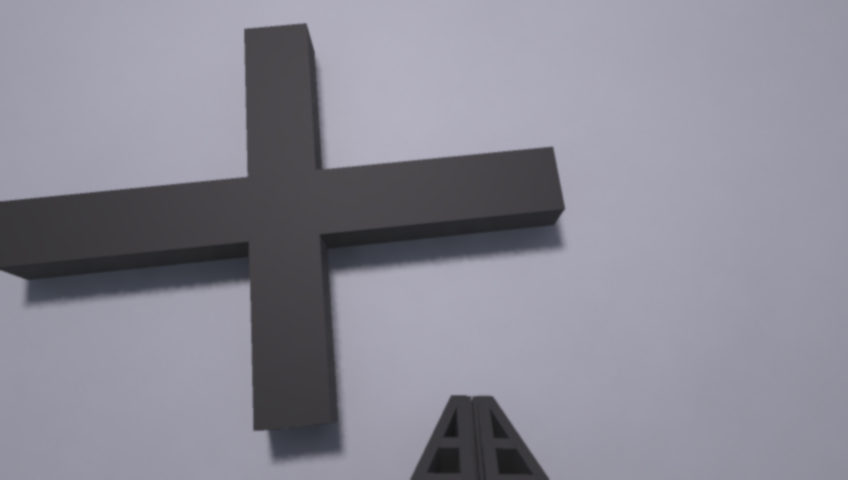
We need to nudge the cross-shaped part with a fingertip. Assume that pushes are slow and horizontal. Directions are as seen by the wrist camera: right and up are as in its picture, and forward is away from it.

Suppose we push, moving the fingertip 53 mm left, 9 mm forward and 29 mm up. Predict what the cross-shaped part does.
It slides, and turns clockwise by about 30° (seen from above).
